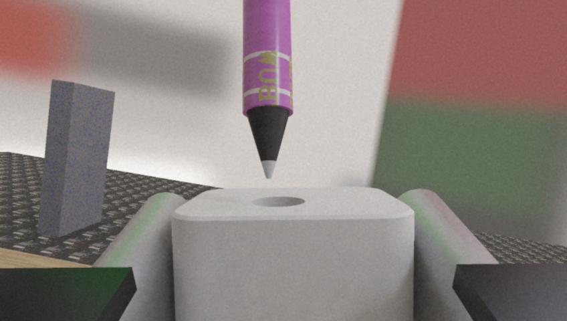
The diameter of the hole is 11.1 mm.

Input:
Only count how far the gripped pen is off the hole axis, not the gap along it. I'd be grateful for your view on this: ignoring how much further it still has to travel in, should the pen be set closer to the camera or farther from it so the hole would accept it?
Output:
farther
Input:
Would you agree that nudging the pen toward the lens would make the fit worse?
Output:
Yes
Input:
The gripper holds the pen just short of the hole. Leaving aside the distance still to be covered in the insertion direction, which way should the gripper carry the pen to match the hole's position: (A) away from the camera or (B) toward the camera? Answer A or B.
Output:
A
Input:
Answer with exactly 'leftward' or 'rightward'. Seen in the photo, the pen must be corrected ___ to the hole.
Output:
rightward
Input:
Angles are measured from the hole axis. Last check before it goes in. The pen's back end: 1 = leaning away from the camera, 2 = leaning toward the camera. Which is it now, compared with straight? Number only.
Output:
1
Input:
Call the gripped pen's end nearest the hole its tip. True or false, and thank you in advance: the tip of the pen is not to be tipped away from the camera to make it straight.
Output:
False
